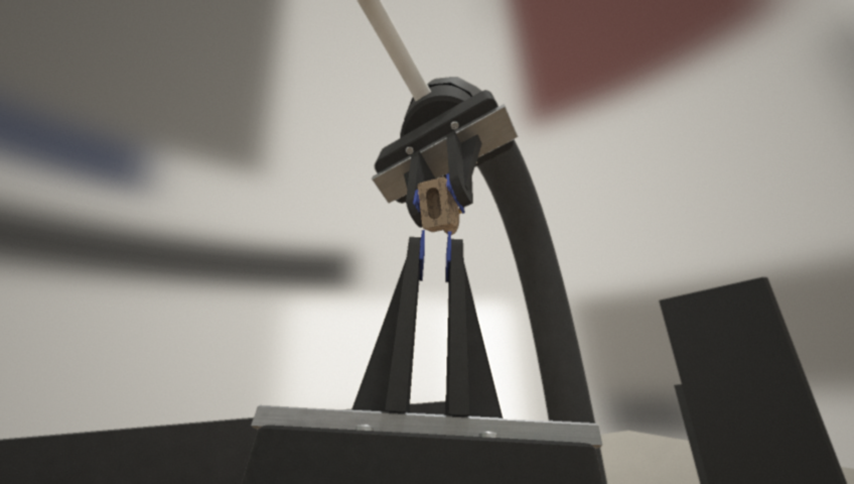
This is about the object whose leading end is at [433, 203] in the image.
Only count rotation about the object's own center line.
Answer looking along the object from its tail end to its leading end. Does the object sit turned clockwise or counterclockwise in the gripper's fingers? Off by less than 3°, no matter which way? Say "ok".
counterclockwise

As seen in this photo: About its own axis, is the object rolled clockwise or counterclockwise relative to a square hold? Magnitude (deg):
13° clockwise

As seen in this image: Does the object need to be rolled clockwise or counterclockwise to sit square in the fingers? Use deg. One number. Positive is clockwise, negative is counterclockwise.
-13

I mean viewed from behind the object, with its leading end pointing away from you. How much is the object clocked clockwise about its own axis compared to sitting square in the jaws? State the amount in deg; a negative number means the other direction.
-13
